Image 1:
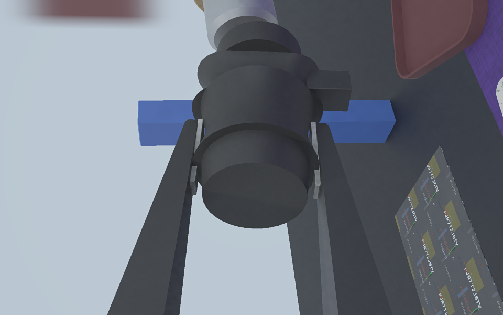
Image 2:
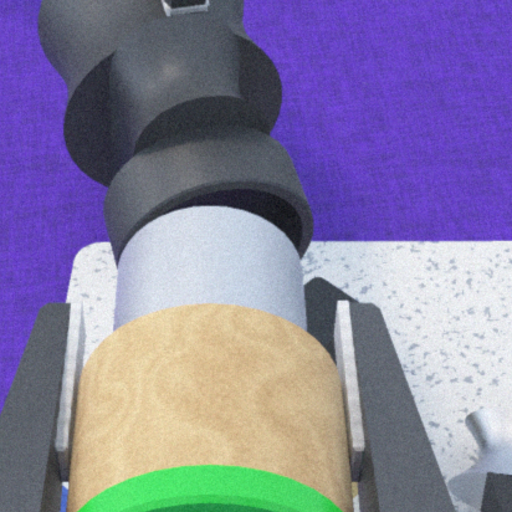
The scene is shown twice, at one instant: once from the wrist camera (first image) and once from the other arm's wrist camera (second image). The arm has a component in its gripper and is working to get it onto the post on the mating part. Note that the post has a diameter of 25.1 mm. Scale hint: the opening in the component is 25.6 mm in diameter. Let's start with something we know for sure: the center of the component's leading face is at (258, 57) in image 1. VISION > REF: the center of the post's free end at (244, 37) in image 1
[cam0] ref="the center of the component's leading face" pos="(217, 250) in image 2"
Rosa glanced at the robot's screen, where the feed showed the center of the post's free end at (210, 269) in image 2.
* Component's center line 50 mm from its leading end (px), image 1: (255, 166)
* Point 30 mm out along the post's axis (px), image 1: (256, 109)
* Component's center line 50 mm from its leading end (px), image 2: (143, 20)
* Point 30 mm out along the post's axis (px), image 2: (210, 138)
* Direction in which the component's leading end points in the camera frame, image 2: [0.24, 0.81, -0.53]
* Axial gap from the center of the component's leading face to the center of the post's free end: 8 mm
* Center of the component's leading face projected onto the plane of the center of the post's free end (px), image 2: (217, 290)
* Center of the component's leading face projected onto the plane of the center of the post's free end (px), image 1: (255, 38)
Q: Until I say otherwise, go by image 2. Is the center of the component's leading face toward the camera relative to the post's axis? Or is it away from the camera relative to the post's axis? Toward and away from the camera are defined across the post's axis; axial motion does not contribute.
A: Away
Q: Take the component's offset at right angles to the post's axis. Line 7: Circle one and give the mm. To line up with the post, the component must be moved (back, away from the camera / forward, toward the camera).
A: Forward, toward the camera, 4 mm
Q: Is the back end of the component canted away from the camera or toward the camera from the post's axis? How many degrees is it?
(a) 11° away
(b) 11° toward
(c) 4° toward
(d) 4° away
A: b
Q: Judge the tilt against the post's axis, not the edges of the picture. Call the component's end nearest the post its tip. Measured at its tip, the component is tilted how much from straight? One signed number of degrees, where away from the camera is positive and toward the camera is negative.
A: +11°
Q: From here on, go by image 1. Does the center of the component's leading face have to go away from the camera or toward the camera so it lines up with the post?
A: Toward
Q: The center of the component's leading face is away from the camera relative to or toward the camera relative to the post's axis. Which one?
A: Away
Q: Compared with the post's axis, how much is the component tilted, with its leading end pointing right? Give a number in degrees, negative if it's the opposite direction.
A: 8
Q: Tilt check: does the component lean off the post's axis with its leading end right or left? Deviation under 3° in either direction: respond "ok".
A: Right
